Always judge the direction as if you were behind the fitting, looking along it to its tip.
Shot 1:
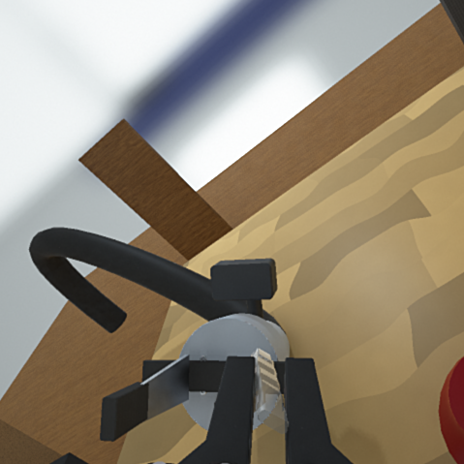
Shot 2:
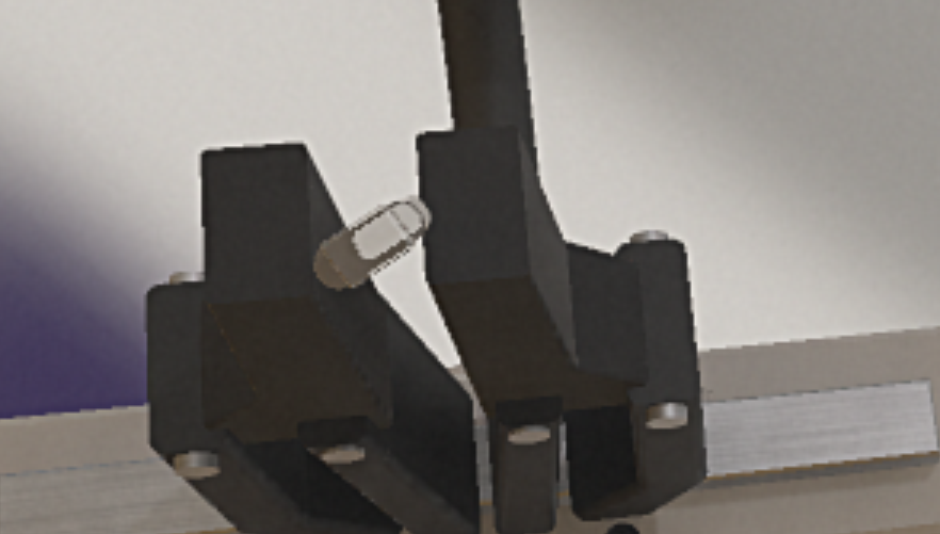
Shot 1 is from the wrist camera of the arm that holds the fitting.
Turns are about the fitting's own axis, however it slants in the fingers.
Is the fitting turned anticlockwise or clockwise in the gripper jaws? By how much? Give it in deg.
29° clockwise

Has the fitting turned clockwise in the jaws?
yes
